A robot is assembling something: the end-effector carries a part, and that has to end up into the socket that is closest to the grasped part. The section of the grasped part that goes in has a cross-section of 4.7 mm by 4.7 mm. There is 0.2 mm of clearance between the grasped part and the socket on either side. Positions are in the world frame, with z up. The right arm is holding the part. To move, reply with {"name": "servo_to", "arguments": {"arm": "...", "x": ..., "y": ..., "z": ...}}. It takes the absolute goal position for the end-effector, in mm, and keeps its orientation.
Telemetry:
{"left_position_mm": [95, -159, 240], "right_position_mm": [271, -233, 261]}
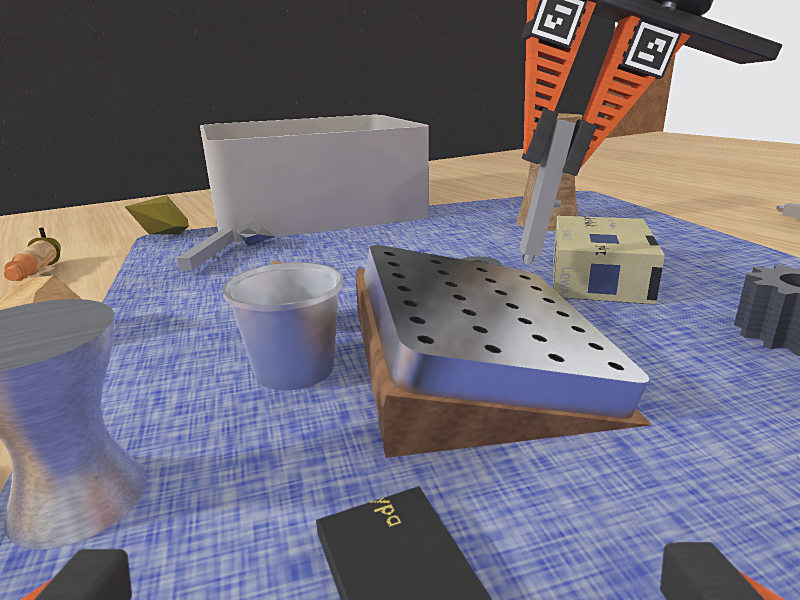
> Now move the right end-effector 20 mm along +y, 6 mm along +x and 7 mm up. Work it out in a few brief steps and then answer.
Now at [271, -233, 261]
Move by [6, 20, 7]
x: 271 + 6 = 277
y: -233 + 20 = -213
z: 261 + 7 = 268
Answer: {"name": "servo_to", "arguments": {"arm": "right", "x": 277, "y": -213, "z": 268}}
